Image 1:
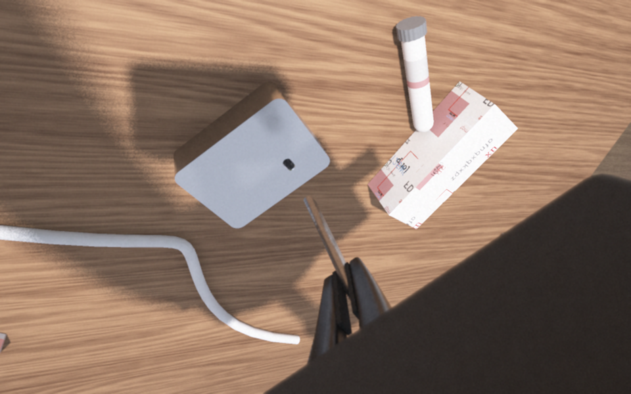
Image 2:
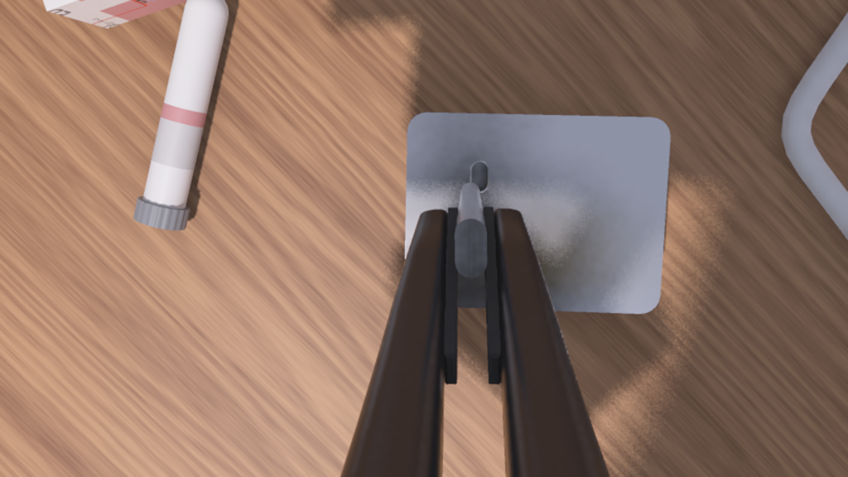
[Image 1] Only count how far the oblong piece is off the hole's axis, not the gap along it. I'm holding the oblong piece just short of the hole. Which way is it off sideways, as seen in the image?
Right.

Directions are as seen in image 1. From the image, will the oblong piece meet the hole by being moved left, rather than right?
Yes

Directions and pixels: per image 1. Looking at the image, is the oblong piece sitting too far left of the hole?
No

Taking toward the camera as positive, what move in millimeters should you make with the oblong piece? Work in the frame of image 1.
-3 mm

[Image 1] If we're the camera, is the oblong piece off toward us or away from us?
toward us

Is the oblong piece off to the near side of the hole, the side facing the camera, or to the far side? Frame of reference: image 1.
near
